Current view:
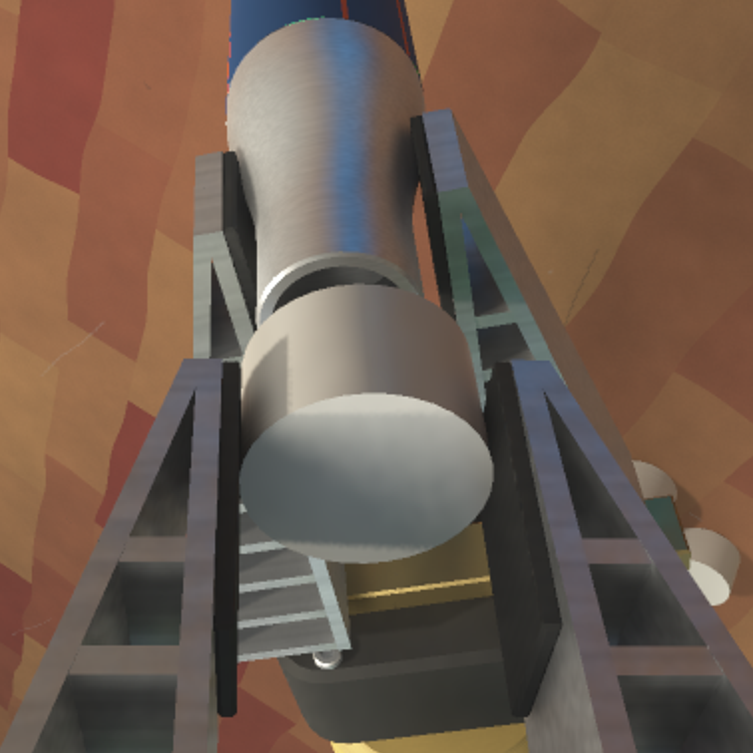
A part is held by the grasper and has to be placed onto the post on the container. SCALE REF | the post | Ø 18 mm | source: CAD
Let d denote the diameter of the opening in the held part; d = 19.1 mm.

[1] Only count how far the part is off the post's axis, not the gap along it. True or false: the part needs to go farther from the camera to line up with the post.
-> True
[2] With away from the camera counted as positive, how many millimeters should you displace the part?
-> 2.0 mm
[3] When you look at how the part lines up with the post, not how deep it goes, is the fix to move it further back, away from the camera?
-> Yes
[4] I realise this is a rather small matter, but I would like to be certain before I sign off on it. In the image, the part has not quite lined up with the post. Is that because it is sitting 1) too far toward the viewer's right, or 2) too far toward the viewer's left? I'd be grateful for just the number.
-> 1
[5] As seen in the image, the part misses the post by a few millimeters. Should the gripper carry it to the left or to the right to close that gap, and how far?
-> To the left, 1.1 mm
